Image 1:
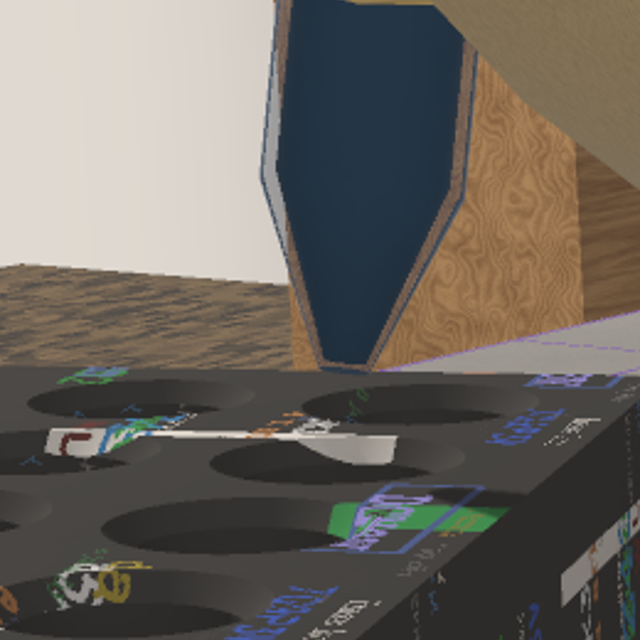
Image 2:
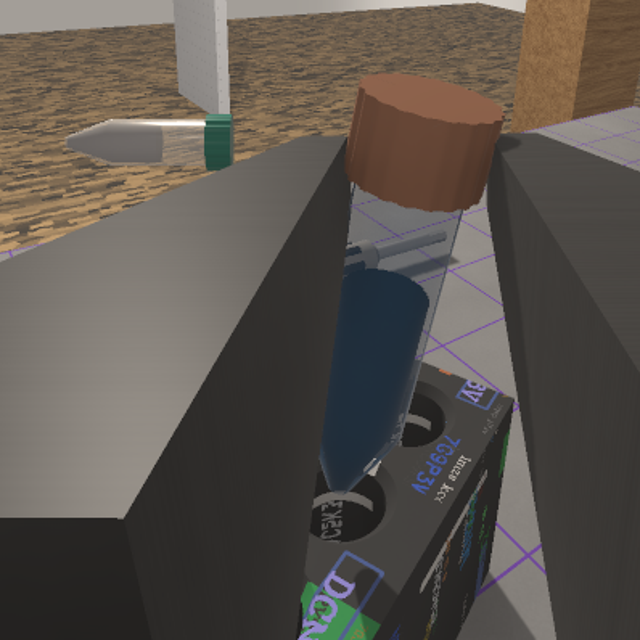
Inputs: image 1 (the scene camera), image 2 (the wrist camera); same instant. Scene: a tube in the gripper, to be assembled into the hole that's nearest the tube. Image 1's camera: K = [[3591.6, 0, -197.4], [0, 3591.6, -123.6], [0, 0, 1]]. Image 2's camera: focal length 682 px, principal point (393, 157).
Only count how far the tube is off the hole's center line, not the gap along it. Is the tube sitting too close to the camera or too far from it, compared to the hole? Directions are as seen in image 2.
Too close
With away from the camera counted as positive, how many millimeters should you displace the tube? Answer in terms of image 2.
5.5 mm
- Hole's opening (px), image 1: (336, 459)
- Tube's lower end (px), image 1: (344, 370)
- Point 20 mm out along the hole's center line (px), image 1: (324, 221)
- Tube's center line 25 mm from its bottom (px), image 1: (373, 68)
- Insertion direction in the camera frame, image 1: [0.06, 1.00, 0.02]
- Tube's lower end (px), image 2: (339, 484)
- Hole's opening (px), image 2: (341, 494)
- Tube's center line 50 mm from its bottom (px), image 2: (397, 242)
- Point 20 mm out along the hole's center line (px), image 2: (344, 411)
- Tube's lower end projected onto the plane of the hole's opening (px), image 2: (338, 519)
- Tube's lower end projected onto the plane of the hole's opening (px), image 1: (349, 471)
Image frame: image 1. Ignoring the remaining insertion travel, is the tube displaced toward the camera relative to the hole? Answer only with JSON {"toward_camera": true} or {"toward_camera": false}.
{"toward_camera": true}
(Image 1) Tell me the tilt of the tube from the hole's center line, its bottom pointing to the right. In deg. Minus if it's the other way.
-8
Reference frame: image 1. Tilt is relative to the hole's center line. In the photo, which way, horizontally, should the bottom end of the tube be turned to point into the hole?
Right
